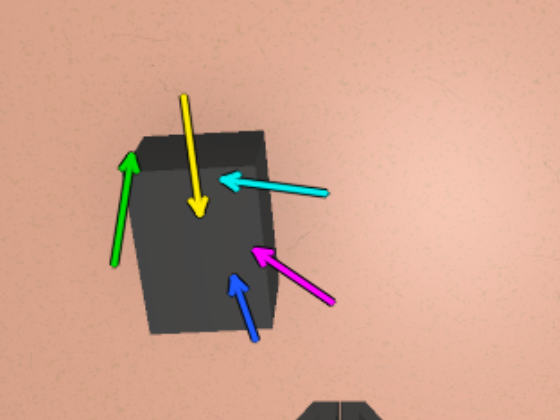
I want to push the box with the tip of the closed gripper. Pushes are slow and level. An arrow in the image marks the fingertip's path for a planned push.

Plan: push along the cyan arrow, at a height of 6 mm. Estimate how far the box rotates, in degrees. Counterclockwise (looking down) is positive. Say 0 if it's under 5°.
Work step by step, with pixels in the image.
The push goes from [325, 193] to [223, 179].
In the image, it goes mostly left.
The center of mass is at [207, 231]. Projected to the push's height, it's at [211, 218].
The push's line passes above the center of mass.
Pushing left, above the center of mass, turns it counterclockwise.
Answer: 38
